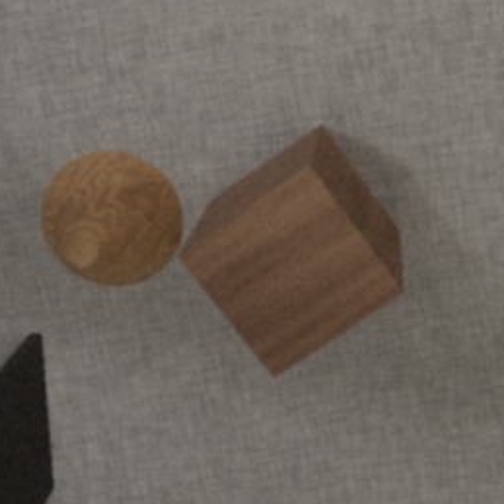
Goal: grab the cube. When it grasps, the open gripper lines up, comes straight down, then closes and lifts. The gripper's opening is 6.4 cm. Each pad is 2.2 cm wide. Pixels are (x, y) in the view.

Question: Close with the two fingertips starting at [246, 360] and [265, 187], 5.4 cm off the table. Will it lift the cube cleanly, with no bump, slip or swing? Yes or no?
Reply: No
